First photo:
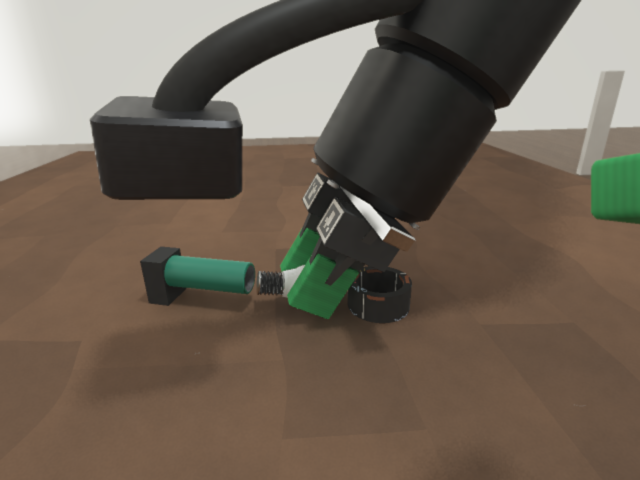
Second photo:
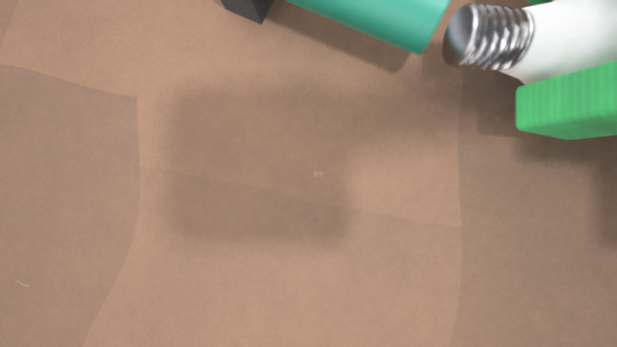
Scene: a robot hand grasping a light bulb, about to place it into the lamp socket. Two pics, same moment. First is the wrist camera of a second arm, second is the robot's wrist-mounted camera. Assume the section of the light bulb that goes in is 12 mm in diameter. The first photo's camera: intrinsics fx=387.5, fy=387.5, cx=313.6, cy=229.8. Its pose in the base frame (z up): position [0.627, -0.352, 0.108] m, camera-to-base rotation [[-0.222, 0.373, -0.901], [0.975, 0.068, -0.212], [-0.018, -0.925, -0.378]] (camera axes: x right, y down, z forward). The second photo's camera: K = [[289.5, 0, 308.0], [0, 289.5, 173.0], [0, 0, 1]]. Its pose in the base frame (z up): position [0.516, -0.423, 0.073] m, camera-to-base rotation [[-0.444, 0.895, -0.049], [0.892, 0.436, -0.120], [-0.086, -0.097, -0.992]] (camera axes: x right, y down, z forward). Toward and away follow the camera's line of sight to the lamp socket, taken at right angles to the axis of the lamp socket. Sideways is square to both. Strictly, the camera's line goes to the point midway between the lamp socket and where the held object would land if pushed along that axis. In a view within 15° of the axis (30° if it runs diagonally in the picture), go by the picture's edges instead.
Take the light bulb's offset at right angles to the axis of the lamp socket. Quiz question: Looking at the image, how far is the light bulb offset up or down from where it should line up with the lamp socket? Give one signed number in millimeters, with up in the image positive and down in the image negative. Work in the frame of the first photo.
-1.7 mm
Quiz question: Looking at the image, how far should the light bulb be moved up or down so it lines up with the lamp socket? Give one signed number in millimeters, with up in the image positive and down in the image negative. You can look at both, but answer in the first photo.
+1.7 mm
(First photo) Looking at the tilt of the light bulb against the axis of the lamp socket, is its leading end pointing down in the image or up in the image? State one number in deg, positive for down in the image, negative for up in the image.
+3
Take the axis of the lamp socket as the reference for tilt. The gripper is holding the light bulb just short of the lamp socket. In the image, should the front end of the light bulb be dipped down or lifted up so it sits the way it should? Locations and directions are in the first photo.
up
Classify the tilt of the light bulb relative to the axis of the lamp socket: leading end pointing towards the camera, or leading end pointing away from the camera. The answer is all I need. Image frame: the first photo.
towards
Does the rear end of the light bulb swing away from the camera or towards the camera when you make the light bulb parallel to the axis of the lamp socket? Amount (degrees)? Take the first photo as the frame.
towards, 26°
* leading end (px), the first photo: (257, 282)
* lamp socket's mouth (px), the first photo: (249, 278)
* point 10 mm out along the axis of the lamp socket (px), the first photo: (269, 280)
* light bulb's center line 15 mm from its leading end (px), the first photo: (288, 283)
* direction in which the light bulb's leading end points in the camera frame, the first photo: [-0.97, -0.07, -0.24]
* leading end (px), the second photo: (456, 36)
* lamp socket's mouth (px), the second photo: (440, 17)
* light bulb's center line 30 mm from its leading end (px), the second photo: (591, 48)
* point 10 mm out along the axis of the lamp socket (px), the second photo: (488, 36)
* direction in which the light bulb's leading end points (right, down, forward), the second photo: [-1.00, -0.04, -0.09]
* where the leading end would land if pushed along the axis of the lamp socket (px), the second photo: (435, 27)
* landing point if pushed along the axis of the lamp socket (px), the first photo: (248, 281)
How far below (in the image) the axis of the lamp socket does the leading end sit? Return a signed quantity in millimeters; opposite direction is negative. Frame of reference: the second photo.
+1.9
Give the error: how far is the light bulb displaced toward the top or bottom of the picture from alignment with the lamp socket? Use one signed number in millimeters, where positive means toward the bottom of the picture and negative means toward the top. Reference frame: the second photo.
+1.9 mm
